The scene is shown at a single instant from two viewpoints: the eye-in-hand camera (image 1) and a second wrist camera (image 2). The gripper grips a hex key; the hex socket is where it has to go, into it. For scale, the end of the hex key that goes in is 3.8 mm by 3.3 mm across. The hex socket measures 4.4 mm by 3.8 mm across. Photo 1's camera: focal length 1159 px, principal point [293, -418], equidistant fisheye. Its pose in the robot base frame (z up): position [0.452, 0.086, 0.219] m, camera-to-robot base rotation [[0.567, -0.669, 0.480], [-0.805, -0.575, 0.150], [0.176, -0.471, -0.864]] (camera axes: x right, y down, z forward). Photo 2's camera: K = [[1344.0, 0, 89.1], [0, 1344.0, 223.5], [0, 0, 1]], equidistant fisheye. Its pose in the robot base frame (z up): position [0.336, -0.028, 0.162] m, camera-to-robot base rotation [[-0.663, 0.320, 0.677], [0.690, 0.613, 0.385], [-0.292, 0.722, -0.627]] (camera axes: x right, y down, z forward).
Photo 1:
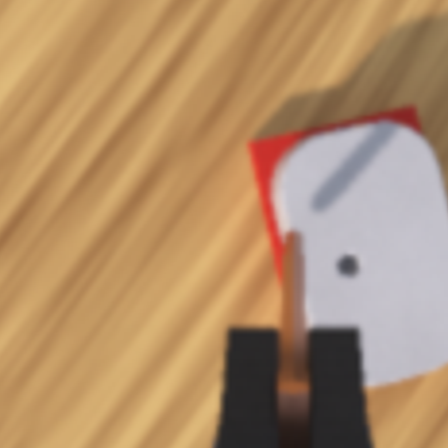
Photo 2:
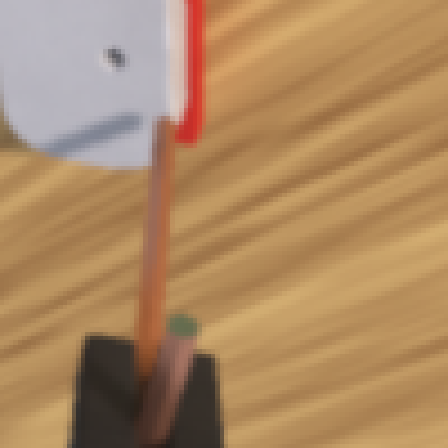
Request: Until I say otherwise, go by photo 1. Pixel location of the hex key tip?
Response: [293, 238]

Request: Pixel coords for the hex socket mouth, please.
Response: [349, 265]

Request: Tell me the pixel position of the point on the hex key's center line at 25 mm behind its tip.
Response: [293, 282]

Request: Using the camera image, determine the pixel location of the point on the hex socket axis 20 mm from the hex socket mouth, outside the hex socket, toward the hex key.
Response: [377, 275]

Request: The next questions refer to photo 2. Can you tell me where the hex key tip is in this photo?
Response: [164, 125]

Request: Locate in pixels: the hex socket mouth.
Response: [113, 60]

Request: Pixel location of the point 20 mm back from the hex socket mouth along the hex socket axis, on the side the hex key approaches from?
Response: [73, 150]

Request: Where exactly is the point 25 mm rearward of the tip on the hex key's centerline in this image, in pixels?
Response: [156, 228]

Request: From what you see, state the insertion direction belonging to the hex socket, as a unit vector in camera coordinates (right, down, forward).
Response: [0.29, -0.72, 0.63]

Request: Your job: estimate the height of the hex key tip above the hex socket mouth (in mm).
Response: 4.5 mm

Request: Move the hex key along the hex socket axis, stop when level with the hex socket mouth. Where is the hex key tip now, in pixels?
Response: [172, 105]

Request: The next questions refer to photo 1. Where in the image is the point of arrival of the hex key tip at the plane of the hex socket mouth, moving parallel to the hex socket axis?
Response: [288, 236]

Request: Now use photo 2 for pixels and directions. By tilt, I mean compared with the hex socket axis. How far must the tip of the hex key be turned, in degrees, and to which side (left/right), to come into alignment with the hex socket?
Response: 9 degrees, right

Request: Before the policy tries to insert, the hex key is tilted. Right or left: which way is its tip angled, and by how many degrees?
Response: Left, 9 degrees

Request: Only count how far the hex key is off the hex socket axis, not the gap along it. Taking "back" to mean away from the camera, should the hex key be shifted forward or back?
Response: forward

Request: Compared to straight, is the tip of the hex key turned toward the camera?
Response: No

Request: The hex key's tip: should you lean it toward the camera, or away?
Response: toward

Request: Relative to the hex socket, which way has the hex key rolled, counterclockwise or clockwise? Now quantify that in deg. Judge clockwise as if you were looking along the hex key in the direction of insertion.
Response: Unclear from this view: somewhere between 20 degrees clockwise and 23 degrees counterclockwise. A closer look or another angle would help.

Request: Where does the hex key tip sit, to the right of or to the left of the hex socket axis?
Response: Right
